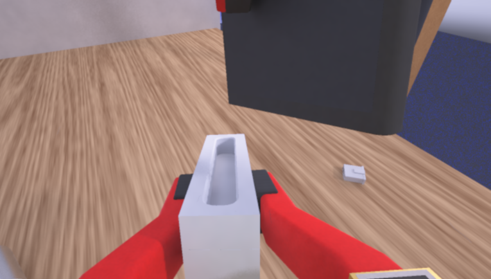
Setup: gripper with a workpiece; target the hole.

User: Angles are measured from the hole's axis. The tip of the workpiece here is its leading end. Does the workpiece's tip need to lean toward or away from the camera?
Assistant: It needs to lean toward the camera.
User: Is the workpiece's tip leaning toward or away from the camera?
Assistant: It's leaning away from the camera.
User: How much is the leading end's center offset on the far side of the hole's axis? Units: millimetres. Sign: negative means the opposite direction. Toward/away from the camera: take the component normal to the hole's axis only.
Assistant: -7
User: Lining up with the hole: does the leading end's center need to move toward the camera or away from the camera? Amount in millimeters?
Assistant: Away, 7 mm
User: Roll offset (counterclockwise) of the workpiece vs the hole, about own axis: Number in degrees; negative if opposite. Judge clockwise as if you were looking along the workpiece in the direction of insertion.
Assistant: 32
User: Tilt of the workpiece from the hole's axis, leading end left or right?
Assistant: Right
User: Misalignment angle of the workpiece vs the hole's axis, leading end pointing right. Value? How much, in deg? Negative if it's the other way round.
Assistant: 2
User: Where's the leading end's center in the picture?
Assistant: (288, 112)
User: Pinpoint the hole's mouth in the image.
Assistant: (223, 159)
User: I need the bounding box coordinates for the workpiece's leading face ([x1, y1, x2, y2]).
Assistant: [228, 101, 399, 135]
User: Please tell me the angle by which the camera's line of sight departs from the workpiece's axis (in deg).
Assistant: 77°
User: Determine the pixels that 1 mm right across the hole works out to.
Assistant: 2.5
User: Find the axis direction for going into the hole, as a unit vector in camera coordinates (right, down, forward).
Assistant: [0.05, 0.95, 0.30]
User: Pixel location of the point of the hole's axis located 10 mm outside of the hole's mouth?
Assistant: (222, 135)
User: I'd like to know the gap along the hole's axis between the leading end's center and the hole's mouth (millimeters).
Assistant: 19 mm
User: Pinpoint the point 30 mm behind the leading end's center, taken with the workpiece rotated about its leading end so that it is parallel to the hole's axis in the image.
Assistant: (291, 13)
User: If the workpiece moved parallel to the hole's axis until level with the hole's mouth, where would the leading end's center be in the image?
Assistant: (286, 166)
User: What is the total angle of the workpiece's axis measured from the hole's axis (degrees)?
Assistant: 4°
